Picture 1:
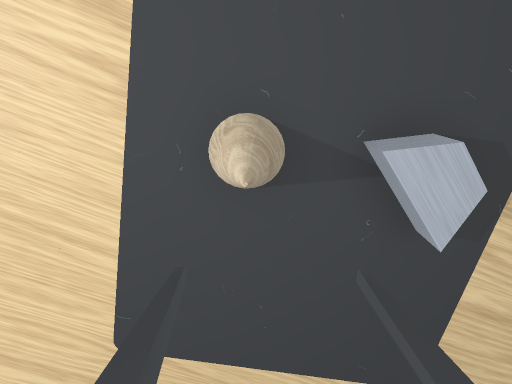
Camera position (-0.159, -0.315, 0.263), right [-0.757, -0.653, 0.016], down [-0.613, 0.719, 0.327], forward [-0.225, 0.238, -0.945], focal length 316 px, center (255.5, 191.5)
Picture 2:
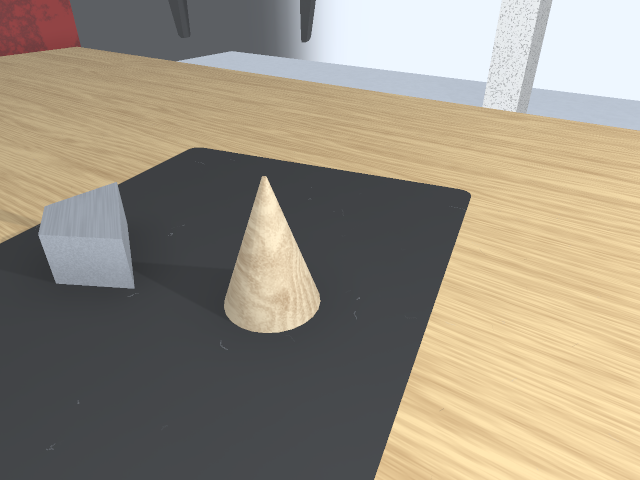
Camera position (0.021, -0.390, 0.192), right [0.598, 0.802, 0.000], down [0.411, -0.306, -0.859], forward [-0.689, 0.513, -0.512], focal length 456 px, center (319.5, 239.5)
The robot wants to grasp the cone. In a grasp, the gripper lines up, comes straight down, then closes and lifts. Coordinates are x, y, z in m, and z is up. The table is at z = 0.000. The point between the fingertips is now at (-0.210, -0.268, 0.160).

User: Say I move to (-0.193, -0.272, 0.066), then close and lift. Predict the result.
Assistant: It's held firmly, and lifts cleanly.

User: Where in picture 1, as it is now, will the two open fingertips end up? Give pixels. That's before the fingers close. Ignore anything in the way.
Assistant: (196, 171) and (296, 173)

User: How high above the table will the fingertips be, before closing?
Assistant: 0.066 m

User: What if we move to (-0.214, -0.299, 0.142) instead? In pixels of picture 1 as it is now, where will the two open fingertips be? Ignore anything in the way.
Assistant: (247, 204) and (403, 208)

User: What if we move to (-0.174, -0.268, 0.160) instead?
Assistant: (102, 216) and (287, 220)
